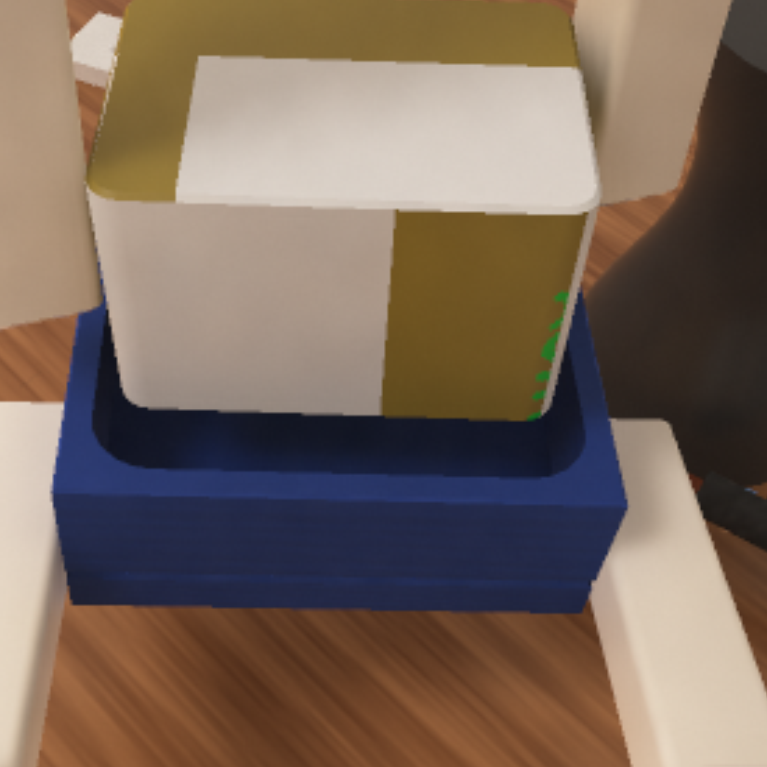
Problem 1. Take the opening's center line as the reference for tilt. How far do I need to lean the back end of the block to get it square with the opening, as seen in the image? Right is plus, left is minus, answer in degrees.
3.0°
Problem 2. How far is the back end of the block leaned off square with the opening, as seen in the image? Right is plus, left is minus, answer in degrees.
-3.0°
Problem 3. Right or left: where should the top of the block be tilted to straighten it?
right
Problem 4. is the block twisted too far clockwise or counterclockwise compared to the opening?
clockwise
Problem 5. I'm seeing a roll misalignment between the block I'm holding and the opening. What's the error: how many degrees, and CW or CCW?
3.0° CW
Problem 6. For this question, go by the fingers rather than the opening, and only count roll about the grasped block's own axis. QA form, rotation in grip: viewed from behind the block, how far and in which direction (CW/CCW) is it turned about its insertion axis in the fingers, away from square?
22.2° CW
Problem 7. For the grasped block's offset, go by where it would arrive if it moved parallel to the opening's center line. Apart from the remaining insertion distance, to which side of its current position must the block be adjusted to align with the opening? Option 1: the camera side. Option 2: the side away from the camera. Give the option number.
1
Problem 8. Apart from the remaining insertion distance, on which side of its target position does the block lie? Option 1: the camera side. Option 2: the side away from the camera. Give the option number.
2
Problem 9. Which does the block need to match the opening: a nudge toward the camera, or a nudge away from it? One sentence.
It needs a nudge toward the camera.
